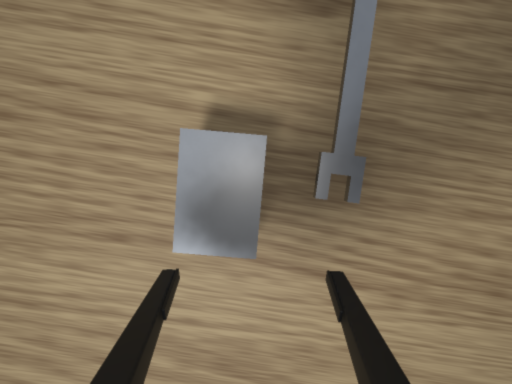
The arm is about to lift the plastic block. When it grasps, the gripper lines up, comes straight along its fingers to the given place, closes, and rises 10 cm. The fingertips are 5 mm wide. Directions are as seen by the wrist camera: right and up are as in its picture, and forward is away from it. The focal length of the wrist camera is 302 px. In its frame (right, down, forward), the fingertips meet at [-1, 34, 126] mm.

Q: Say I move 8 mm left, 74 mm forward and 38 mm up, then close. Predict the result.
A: A finger hits the plastic block on the way in.

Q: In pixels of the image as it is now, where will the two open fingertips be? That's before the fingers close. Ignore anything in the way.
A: [196, 186] and [288, 187]

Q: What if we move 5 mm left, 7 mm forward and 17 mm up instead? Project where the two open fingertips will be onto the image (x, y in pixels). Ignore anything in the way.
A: [173, 229] and [311, 231]

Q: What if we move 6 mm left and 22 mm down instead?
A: [164, 325] and [310, 327]

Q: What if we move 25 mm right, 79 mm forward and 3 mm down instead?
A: [245, 246] and [334, 247]

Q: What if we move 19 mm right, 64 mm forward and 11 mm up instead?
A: [236, 228] and [332, 229]

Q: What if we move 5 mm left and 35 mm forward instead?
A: [186, 255] and [300, 256]

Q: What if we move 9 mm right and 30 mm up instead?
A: [202, 201] and [348, 202]

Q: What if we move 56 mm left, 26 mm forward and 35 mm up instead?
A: [82, 190] and [203, 191]
